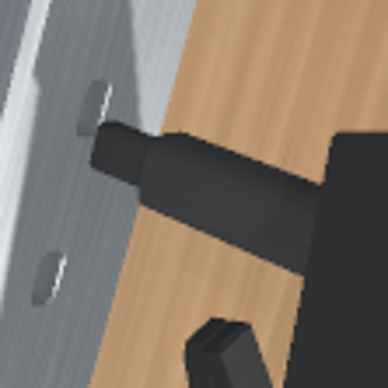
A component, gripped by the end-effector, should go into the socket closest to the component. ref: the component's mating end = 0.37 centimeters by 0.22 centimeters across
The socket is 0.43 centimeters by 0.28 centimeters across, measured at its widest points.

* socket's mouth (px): (93, 109)
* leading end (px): (102, 143)
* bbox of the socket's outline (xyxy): [77, 80, 109, 137]
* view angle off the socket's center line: 58°
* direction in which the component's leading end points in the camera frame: [-0.85, -0.35, 0.41]

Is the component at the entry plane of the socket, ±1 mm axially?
yes
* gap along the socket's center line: 0.2 mm
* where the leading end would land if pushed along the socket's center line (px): (100, 142)

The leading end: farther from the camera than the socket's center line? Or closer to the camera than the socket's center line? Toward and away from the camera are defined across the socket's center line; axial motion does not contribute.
farther

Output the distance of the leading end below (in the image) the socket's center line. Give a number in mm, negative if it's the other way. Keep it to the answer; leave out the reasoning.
+2.0

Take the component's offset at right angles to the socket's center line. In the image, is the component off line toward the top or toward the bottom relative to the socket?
Toward the bottom

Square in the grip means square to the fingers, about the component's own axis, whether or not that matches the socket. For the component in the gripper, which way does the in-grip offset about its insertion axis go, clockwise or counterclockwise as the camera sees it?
clockwise

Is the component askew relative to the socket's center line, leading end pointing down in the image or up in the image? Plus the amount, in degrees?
1° down

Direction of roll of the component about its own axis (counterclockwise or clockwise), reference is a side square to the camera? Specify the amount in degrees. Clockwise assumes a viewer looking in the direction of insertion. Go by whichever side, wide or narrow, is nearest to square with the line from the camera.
Hard to tell from this view: probably between 4° clockwise and 25° counterclockwise. A closer look or another angle would help.

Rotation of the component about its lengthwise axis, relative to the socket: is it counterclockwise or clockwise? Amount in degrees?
Unclear from this view: probably between 21° clockwise and 8° counterclockwise. I'd look again from closer, or from another side.

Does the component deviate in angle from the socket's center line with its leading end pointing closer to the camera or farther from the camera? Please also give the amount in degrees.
1° farther
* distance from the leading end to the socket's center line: 3.3 mm
